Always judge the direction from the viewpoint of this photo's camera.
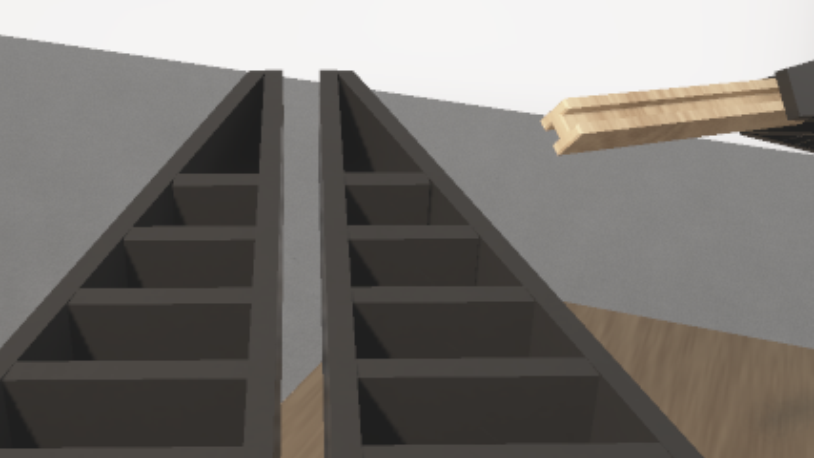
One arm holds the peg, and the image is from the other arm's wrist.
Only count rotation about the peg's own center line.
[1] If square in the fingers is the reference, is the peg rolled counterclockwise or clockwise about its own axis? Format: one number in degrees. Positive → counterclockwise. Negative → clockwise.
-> 17
